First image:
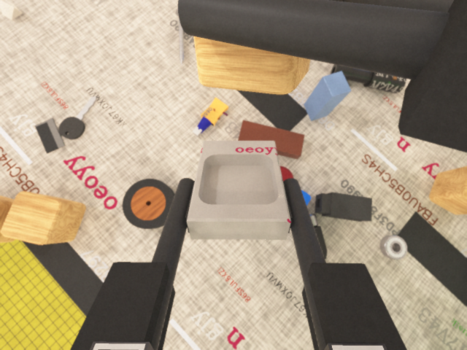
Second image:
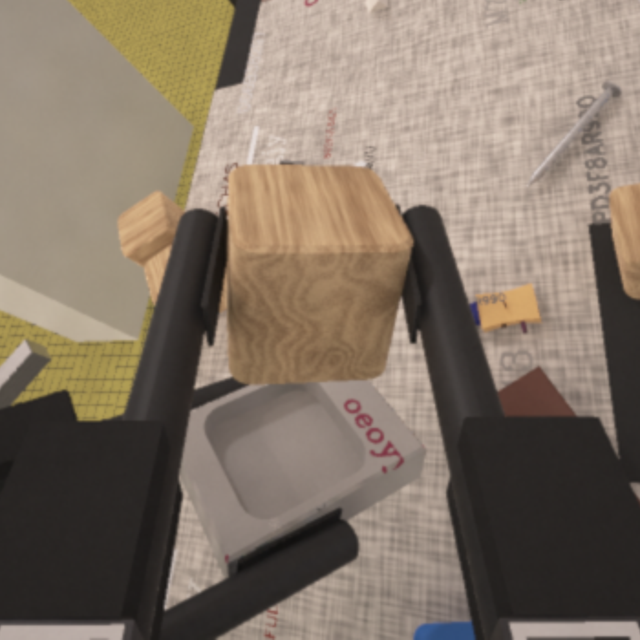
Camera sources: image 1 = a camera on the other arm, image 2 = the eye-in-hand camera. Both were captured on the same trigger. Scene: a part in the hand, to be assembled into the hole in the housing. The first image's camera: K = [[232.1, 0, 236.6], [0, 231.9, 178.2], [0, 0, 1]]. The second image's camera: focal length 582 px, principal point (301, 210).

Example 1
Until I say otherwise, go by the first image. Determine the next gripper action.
Tilt the part's tail end 5° to the near side, pivoting on its leading end. Roll it 23° counterclockwise, as seen from its tail end. Shift the part 0.008 m left. Then push it straight in.
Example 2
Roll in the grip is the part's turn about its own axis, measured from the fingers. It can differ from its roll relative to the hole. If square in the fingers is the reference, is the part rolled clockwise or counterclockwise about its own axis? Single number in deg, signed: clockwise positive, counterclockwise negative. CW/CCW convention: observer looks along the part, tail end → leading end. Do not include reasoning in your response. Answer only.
-8
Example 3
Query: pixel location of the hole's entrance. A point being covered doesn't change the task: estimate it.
(238, 176)
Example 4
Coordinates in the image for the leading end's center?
(256, 77)
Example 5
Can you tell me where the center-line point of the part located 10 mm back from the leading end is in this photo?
(257, 52)
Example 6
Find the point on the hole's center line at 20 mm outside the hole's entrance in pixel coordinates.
(238, 149)
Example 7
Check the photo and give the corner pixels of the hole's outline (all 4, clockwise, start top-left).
(205, 154), (271, 154), (280, 204), (196, 204)
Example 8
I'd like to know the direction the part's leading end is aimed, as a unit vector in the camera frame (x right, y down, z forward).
[0.02, 0.79, 0.61]
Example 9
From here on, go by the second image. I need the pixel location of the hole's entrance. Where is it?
(283, 437)
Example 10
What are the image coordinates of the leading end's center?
(300, 329)
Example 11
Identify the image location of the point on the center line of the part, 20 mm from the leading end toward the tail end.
(307, 270)
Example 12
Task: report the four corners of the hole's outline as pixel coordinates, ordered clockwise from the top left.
(196, 416), (307, 367), (377, 461), (253, 530)
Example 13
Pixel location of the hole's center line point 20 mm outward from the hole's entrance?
(284, 399)
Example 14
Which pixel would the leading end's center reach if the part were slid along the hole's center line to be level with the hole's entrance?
(297, 455)
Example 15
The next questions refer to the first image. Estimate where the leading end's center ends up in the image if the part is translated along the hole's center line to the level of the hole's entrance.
(251, 175)
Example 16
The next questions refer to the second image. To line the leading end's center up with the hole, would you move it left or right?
left
